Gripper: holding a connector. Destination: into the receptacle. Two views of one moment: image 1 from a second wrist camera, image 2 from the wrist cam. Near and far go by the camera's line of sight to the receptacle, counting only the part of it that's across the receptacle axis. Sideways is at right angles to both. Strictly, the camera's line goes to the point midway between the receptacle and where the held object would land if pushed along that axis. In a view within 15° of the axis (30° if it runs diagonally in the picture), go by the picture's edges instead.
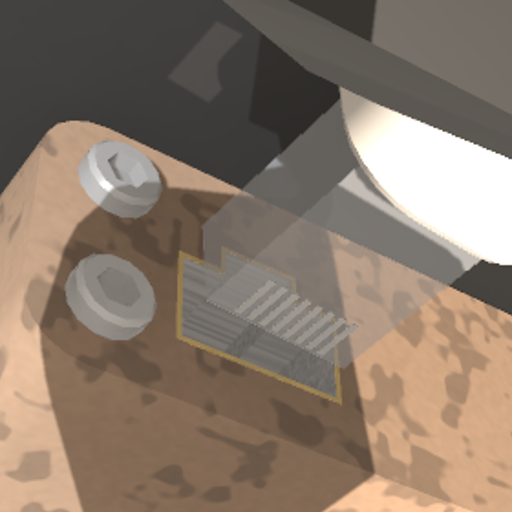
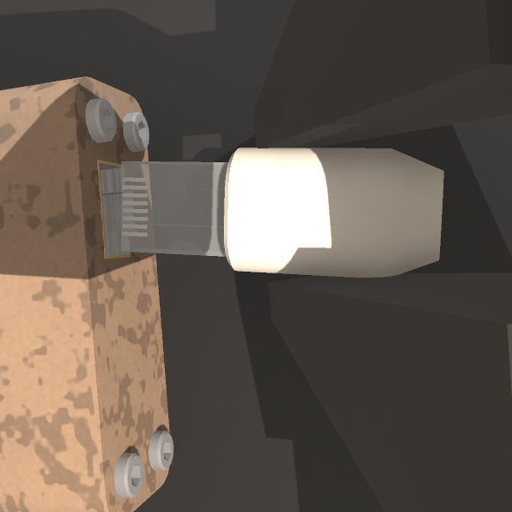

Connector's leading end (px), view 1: [270, 299]
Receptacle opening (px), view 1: [260, 327]
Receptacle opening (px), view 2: [114, 210]
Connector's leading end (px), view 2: [129, 206]
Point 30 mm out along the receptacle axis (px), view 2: [339, 188]
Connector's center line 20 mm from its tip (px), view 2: [276, 210]
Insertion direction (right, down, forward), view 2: [-0.95, 0.07, 0.30]
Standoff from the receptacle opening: 1.9 mm
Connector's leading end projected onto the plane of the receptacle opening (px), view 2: [117, 207]
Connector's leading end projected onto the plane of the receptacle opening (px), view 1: [255, 316]

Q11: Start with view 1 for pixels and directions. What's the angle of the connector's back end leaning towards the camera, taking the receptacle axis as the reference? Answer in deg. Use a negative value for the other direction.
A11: -4

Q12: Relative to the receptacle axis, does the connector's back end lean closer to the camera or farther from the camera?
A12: Farther

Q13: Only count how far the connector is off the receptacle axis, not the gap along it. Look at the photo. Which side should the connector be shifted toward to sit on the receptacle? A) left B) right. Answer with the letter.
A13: B

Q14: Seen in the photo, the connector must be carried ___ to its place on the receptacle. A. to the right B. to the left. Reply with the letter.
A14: A

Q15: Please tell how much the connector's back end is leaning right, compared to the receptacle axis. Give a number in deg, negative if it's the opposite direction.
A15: 5

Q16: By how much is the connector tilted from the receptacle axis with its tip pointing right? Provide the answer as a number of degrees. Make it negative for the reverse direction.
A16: -5

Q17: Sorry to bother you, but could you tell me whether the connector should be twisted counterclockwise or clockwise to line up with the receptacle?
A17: Clockwise

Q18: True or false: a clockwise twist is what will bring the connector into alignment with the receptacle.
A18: True

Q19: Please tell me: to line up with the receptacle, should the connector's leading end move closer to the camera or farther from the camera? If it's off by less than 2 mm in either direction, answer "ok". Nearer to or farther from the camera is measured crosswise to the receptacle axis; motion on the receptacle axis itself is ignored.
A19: ok

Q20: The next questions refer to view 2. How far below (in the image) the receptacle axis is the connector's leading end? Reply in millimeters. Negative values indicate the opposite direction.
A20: -0.3

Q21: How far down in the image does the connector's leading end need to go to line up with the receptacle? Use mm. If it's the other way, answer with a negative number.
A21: 0.3

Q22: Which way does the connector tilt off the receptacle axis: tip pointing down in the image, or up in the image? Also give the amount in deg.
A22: 7° up

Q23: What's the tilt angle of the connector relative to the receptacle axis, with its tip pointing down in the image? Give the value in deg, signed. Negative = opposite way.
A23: -7

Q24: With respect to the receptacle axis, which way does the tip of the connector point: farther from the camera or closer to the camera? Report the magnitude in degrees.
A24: 0°

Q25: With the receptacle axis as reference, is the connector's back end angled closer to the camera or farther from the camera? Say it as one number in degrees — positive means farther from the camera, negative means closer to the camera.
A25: 0
